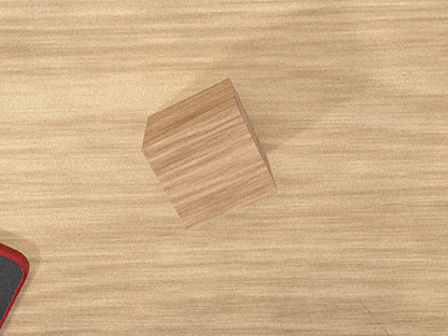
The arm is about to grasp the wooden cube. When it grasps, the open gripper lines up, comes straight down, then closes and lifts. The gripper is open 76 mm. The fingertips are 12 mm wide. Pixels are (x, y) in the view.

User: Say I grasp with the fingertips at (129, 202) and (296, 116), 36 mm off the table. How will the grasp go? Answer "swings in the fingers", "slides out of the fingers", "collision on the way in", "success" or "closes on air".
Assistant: success
